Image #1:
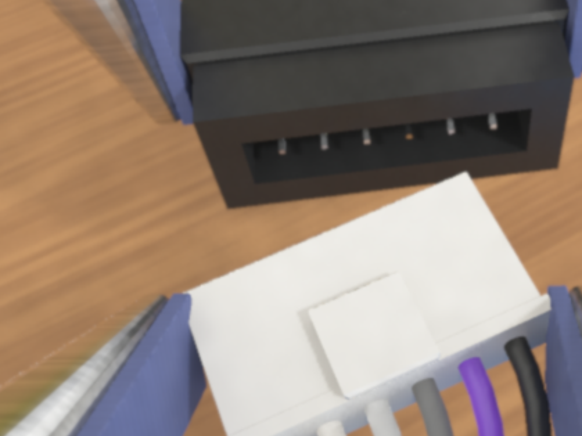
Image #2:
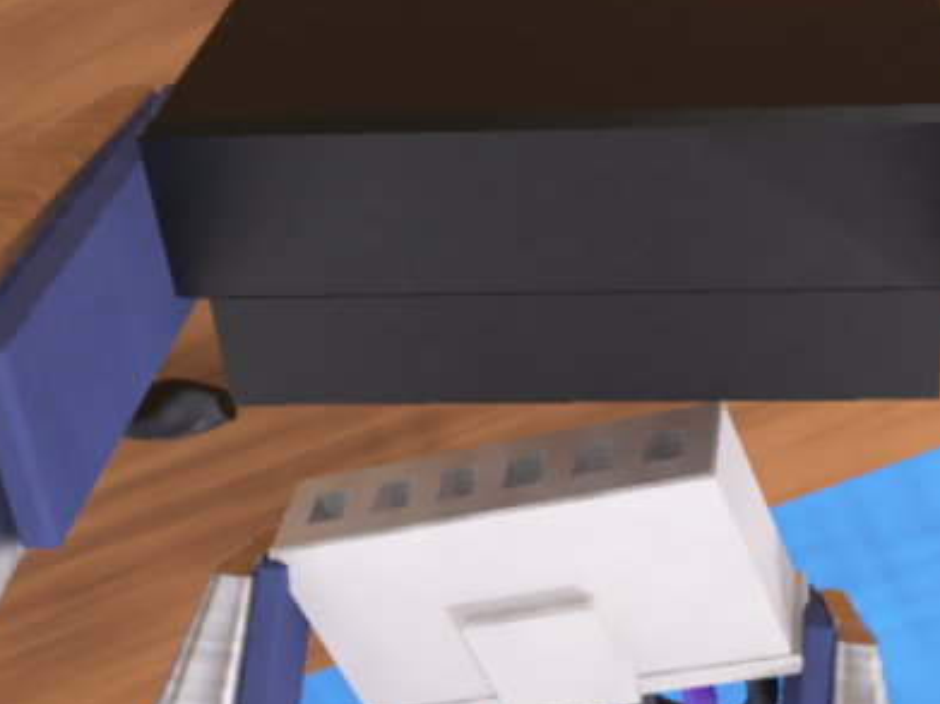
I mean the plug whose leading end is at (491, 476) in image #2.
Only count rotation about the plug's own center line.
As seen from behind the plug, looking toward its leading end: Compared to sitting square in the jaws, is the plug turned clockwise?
no

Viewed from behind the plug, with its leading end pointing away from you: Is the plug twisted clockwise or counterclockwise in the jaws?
counterclockwise
